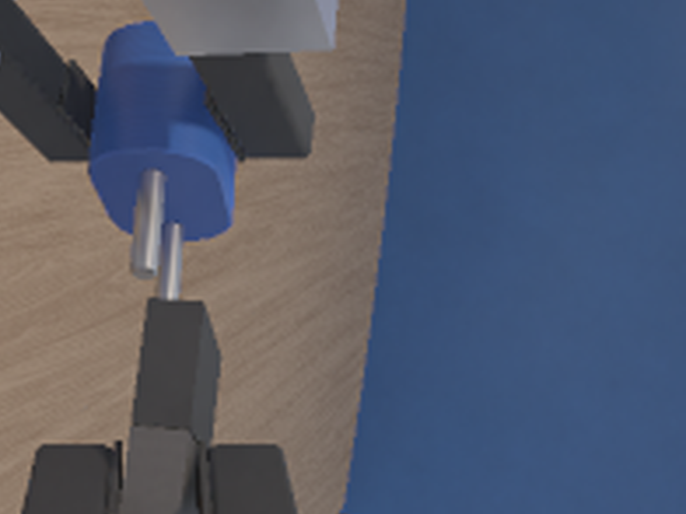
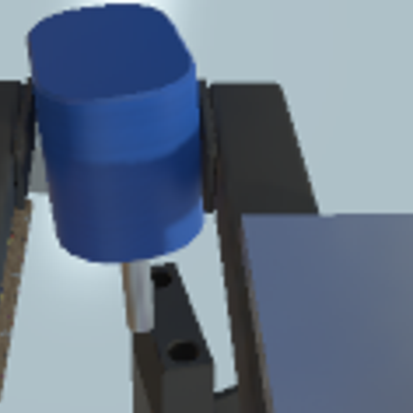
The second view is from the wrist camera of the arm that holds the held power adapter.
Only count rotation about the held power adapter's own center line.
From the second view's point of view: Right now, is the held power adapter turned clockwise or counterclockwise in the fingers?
Counterclockwise
